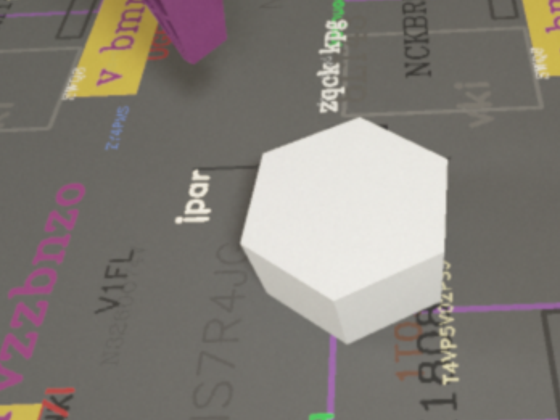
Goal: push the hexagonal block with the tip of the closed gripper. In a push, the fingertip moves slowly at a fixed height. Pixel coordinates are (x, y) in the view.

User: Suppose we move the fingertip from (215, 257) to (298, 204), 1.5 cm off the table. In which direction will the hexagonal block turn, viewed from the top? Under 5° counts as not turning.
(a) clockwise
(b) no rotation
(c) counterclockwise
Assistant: a
